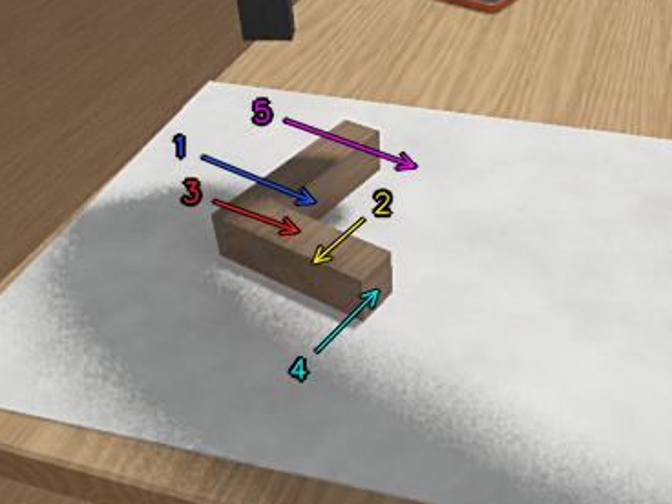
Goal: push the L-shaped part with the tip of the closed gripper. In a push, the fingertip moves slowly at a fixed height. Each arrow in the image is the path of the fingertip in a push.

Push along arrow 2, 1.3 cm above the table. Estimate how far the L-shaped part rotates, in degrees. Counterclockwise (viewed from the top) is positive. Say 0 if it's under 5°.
-14
